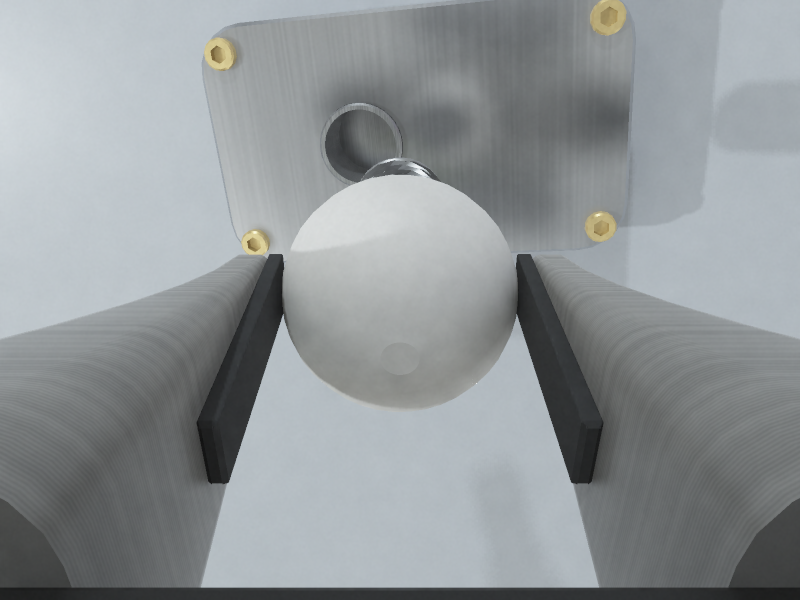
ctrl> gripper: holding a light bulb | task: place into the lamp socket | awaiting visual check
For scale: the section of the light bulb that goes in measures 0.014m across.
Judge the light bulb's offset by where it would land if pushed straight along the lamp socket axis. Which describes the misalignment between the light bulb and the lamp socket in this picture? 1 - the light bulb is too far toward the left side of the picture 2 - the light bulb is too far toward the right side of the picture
2
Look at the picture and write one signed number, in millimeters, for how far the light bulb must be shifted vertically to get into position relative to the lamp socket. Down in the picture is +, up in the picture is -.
-1.3 mm
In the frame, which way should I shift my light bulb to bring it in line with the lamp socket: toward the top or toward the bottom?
top
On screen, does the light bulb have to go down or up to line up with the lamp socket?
Up
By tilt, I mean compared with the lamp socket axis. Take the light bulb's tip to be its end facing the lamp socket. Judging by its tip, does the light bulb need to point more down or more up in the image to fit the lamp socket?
down
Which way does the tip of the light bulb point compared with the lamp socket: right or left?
Left
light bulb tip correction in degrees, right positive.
7
